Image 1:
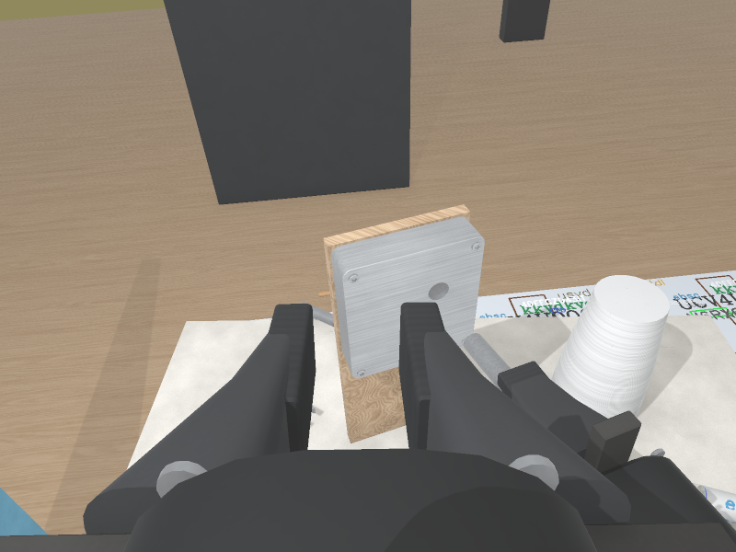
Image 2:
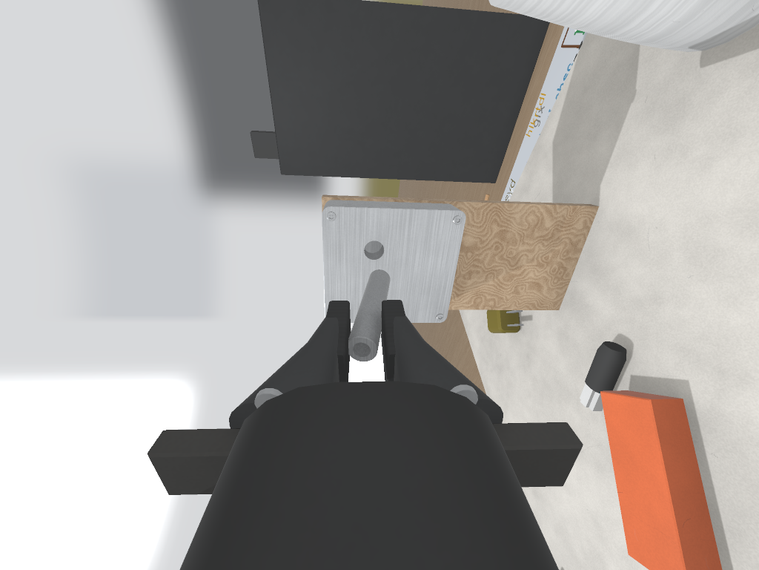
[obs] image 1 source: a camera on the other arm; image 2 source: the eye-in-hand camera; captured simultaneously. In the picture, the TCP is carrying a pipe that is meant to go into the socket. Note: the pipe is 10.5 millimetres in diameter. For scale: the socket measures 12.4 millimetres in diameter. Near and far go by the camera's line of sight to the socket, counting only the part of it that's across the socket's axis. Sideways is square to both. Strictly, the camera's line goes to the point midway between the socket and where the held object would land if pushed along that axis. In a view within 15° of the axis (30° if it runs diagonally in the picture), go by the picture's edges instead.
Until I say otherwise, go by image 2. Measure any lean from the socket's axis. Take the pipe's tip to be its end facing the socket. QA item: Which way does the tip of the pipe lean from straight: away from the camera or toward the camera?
The tip leans 2.7° away from the camera.

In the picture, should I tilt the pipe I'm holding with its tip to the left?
Yes

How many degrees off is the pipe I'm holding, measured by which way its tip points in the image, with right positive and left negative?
11.6°

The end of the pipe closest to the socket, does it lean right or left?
It leans right.
